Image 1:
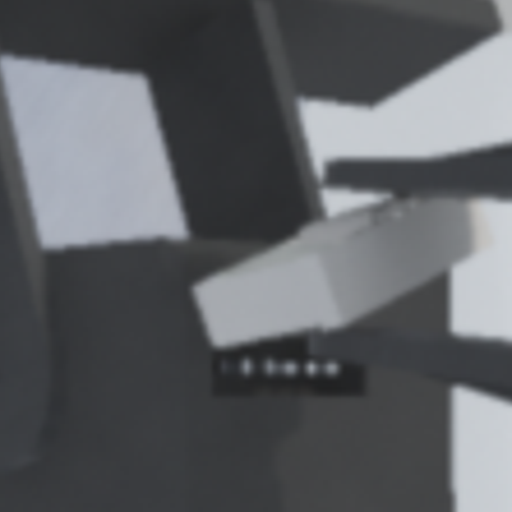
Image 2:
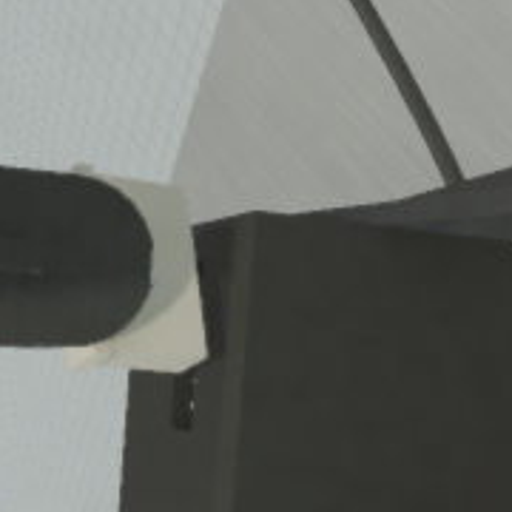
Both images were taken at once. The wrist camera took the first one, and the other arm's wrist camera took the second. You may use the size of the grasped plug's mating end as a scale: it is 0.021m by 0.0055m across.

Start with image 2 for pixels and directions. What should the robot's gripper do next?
Tilt the grasped plug's tail end 7.3° away from the camera, pivoting on its leading end. Twist it 19.6° clockwise, as seen from its tail end. Shift the grasped plug 7.7 mm down in the image and 7.0 mm away from the camera. Then guide it straight in.

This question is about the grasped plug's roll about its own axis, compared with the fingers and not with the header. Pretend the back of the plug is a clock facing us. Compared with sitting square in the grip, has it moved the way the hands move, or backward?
It has moved backward, 19.7°.

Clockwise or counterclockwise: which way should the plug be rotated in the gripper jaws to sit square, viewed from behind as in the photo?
Clockwise
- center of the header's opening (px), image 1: (292, 366)
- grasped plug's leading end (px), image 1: (276, 281)
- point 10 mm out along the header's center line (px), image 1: (378, 365)
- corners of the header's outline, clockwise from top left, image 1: (212, 334), (365, 338), (366, 397), (212, 397)
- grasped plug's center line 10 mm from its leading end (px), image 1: (364, 259)
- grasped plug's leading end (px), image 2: (184, 280)
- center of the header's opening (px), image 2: (187, 344)
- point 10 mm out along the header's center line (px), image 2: (112, 338)
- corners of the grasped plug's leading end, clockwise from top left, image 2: (162, 208), (188, 188), (209, 357), (181, 372)
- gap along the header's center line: 4.7 mm
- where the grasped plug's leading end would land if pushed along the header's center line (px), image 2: (220, 283)
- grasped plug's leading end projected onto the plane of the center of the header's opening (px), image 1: (237, 283)
